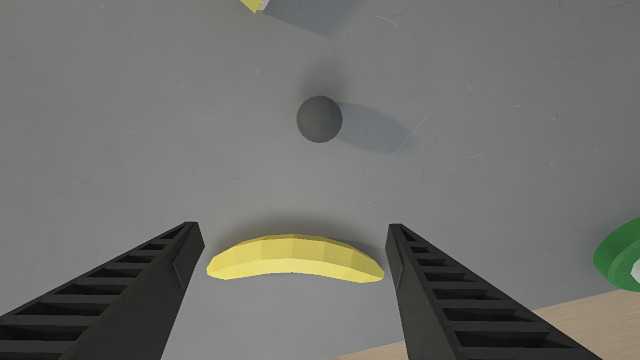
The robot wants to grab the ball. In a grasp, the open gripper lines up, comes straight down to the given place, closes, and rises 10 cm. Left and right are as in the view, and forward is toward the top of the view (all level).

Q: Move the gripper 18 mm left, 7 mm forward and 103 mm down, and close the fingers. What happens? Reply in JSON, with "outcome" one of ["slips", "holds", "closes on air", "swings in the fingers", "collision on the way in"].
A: {"outcome": "collision on the way in"}

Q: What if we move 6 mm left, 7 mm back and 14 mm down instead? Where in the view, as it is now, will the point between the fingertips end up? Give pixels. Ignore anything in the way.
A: (282, 225)
